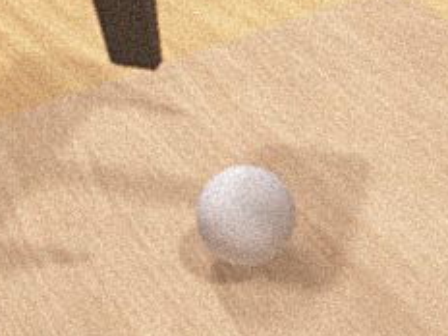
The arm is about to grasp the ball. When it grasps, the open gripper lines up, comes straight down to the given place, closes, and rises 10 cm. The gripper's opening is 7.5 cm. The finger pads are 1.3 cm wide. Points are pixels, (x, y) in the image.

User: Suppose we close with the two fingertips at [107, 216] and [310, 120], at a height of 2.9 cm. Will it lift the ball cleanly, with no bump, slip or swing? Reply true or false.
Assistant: false
